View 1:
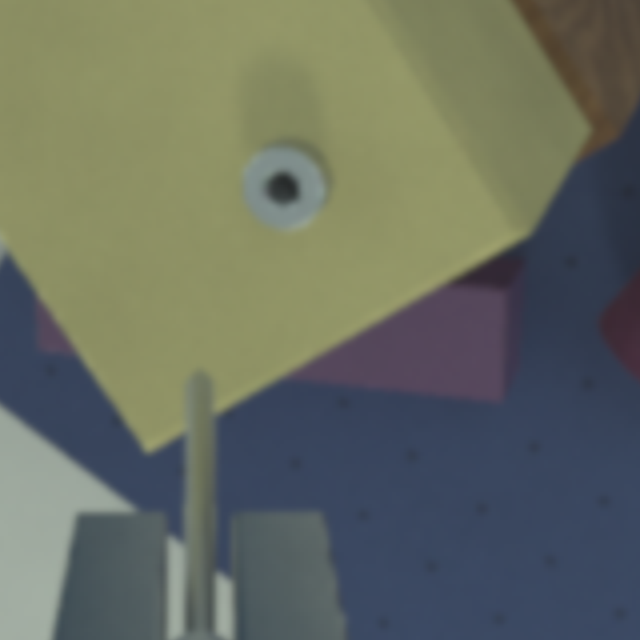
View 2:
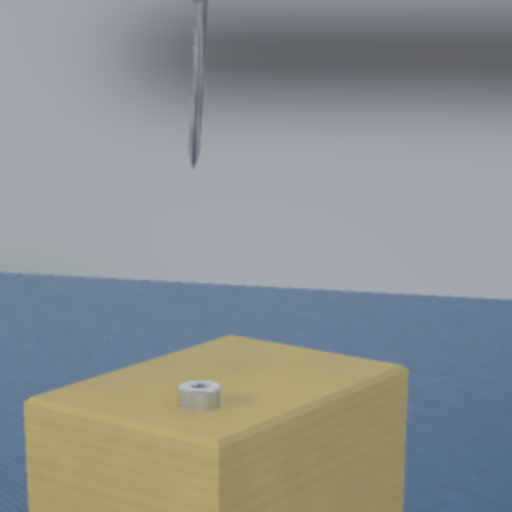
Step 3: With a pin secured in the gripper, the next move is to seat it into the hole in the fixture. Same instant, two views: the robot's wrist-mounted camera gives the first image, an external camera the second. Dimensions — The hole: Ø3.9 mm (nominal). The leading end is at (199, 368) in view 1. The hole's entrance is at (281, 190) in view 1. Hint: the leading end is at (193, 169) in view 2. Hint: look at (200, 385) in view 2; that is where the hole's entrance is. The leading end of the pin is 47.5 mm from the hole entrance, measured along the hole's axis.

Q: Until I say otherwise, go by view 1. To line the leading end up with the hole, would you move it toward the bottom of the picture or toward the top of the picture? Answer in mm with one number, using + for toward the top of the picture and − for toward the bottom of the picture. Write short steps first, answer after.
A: Leading end at (199, 368), hole at (281, 190)
Gap along the axis ≈ 47.5 mm
Pushed straight in, it lands at (331, 219)
Its miss has a component of 24.4 px toward the bottom of the picture
Scale that way ≈ 8.85 px/mm
Offset = 24.4 / 8.85 = 2.8 mm
=> 2.8

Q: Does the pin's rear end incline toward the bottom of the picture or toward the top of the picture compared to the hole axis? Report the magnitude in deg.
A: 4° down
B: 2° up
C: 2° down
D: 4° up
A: C

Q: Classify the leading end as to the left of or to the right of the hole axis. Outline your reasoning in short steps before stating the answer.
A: Leading end at (199, 368), hole at (281, 190)
Gap along the axis ≈ 47.5 mm
Pushed straight in, it lands at (331, 219)
Its miss has a component of 51.1 px to the right
Scale that way ≈ 8.9 px/mm
Offset = 51.1 / 8.9 = 5.7 mm
=> right

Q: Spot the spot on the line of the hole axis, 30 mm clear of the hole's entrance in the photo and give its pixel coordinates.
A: (197, 274)

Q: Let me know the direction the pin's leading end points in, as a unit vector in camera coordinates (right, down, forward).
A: [0.00, -0.43, 0.90]

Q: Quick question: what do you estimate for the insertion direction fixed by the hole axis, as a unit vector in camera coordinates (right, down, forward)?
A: [0.30, -0.39, 0.87]

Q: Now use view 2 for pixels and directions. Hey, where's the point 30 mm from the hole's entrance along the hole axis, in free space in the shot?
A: (199, 248)

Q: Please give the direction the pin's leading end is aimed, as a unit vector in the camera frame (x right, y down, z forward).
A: [-0.07, 0.83, 0.56]

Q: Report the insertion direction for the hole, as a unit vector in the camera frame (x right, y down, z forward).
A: [0.00, 0.96, 0.29]

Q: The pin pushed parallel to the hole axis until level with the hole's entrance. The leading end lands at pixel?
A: (195, 393)

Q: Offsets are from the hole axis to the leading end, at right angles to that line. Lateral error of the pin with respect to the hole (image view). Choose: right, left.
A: Left

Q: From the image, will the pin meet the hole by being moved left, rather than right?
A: No
